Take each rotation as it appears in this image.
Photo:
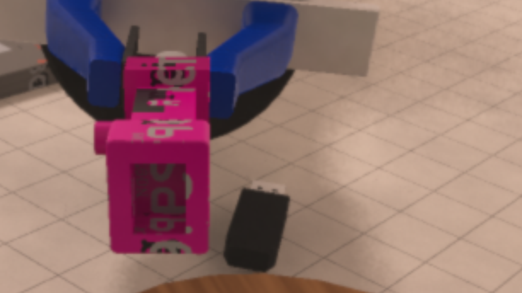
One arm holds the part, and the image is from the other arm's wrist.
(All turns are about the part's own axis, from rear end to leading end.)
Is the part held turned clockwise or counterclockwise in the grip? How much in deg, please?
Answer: Counterclockwise, 6 deg
